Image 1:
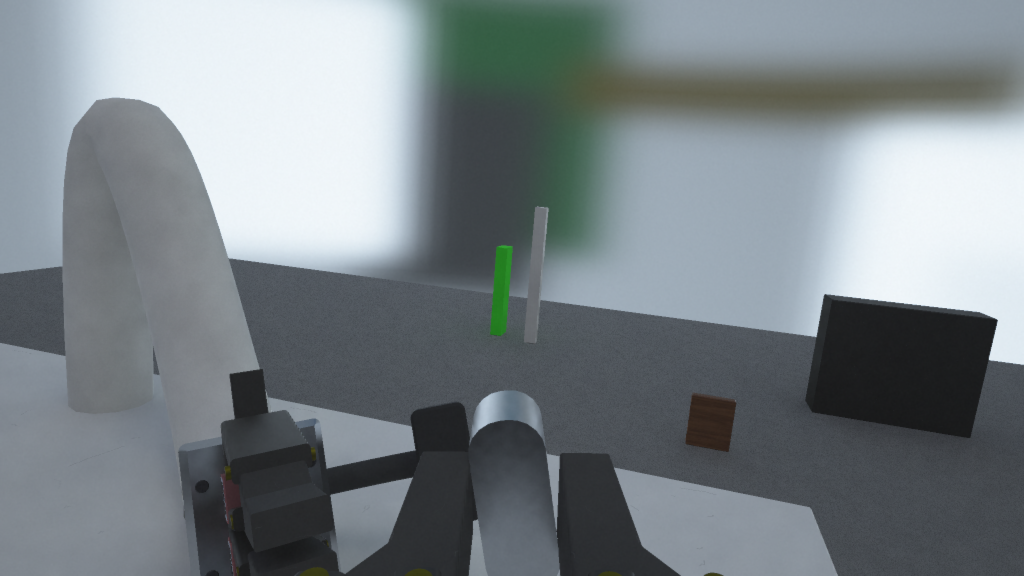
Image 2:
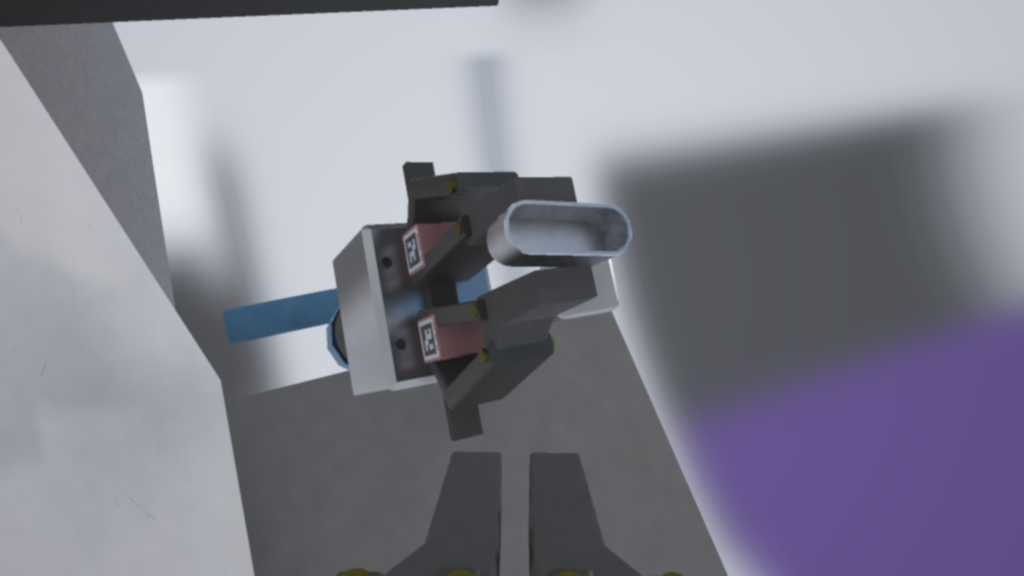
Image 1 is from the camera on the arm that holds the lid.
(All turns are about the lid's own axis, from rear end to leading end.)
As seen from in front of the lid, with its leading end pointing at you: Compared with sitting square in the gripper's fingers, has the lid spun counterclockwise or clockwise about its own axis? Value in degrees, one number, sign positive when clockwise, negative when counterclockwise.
+8
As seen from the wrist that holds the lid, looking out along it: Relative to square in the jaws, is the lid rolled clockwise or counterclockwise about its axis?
Counterclockwise
